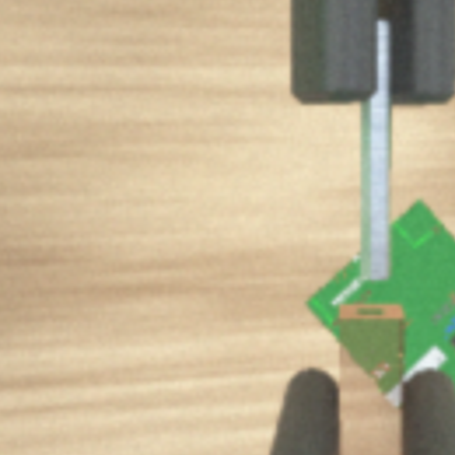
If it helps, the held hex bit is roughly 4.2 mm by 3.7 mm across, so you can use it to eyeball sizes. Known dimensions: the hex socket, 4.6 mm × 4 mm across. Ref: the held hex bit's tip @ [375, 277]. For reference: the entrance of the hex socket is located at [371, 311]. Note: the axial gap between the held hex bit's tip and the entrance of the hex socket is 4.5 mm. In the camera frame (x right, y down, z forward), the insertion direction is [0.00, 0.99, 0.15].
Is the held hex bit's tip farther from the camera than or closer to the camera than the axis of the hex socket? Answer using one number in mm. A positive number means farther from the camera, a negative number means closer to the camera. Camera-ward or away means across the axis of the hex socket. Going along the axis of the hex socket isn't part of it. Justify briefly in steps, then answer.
Tip at [375, 277], hex socket at [371, 311]
Gap along the axis ≈ 4.5 mm
Pushed straight in, it lands at [375, 310]
Its miss has a component of 1.6 px farther from the camera
Scale that way ≈ 1.77 px/mm
Offset = 1.6 / 1.77 = 0.9 mm
=> 0.9
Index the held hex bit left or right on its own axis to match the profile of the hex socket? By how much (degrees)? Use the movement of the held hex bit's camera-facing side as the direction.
Can't tell exactly from this view: somewhere between 56 degrees left and 3 degrees left. I'd look again from closer, or from another side.
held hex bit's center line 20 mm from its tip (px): [375, 129]
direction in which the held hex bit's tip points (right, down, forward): [0.00, 0.98, 0.20]
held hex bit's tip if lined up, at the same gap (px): [370, 278]
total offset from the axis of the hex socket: 1.1 mm
